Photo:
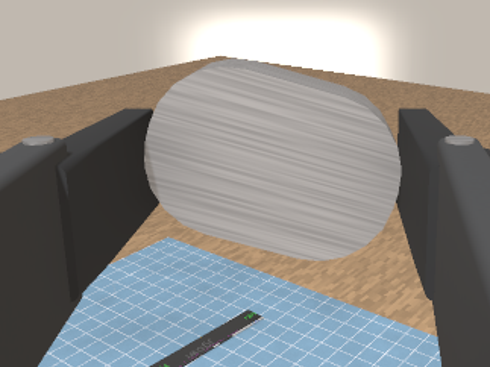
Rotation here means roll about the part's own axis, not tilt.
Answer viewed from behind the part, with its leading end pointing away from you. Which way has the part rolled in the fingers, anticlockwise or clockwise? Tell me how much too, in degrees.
16° clockwise
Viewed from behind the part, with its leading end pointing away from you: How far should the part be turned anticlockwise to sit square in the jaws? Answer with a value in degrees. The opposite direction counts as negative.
+16
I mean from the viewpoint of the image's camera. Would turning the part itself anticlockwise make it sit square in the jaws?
yes
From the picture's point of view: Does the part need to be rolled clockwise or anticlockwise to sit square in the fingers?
anticlockwise
